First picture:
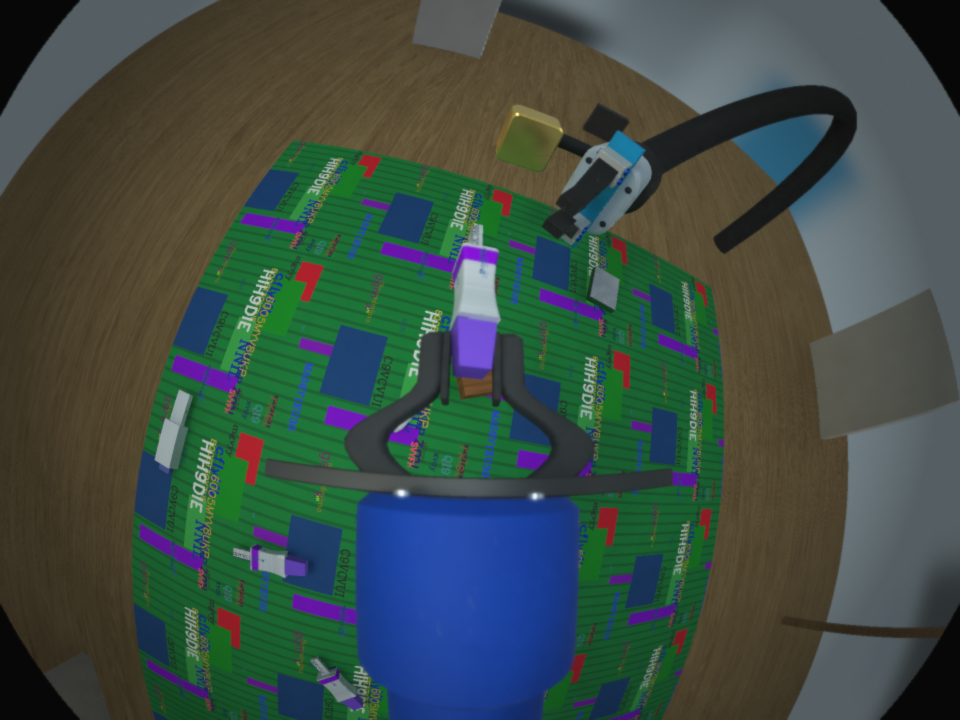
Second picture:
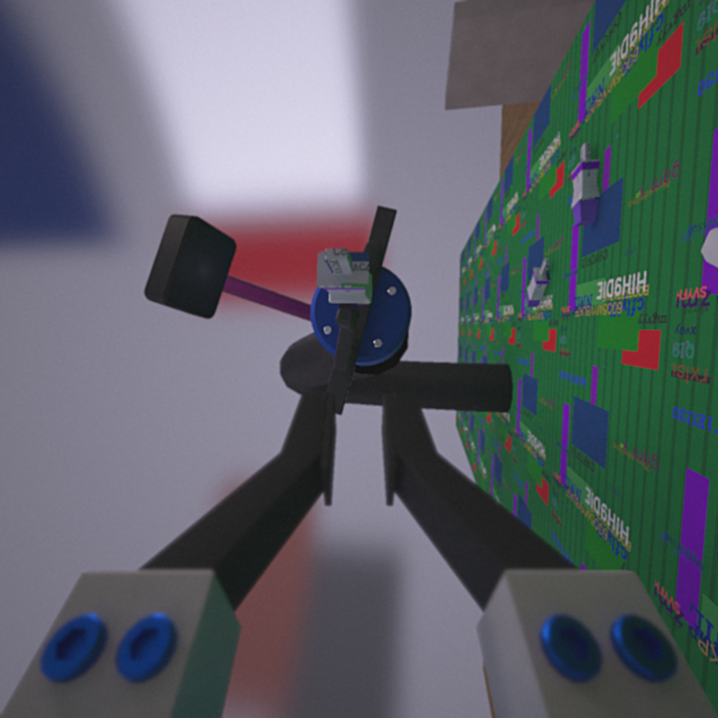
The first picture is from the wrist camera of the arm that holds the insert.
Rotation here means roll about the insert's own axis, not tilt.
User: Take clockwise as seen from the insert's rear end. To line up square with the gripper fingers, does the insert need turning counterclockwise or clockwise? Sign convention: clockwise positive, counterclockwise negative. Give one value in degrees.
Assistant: -13.7
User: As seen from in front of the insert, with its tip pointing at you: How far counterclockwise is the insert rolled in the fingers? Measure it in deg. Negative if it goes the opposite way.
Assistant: 13.7
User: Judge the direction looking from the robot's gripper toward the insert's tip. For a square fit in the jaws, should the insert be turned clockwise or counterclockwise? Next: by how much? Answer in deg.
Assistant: 13.7° counterclockwise
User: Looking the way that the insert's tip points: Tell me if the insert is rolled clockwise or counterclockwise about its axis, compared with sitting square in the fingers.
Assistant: clockwise
